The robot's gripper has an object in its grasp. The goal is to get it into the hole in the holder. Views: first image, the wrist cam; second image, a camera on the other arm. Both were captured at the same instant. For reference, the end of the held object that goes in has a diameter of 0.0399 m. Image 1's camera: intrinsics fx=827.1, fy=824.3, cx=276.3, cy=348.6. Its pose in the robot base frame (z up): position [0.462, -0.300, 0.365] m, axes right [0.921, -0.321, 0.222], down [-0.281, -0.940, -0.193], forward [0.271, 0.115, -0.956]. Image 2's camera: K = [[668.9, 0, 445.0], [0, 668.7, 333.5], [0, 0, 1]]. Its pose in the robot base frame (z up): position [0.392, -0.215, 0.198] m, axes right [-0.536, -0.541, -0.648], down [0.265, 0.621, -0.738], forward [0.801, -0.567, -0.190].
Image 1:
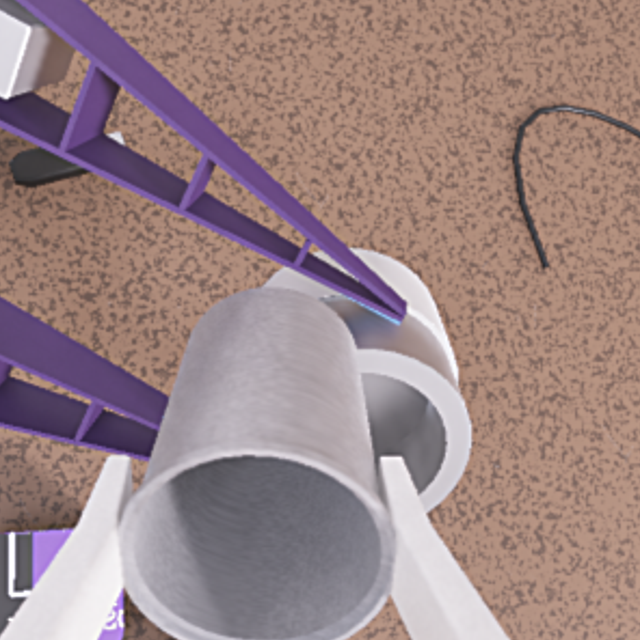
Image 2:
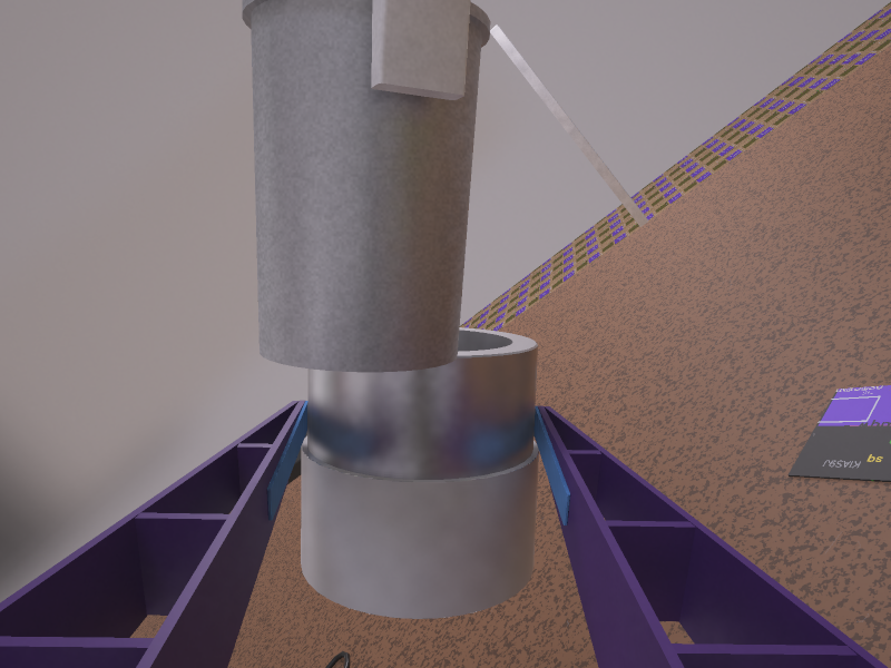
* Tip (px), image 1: x=271, y=364
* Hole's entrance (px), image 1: x=356, y=449
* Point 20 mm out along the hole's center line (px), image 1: x=364, y=501
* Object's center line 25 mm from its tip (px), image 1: x=266, y=426
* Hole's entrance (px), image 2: x=423, y=338
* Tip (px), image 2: x=360, y=351
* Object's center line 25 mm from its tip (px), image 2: x=363, y=228
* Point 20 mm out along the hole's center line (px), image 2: x=425, y=257
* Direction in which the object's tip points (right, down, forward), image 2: [-0.05, 0.99, 0.15]
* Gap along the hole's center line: 1 mm
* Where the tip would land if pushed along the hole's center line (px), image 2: x=360, y=355
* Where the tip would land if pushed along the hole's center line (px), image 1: x=271, y=363
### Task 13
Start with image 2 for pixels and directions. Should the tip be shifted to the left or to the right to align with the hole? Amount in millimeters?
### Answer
14 mm right
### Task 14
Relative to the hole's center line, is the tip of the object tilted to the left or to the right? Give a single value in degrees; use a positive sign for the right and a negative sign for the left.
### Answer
-1
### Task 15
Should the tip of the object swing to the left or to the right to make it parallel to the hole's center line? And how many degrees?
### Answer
1° right
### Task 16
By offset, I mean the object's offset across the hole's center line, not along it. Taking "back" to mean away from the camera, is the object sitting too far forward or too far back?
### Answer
too far forward
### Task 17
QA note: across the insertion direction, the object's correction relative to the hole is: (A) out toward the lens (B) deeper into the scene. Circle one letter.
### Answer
B
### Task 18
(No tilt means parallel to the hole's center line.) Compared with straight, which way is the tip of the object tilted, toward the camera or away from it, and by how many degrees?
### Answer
Away from the camera, 2°
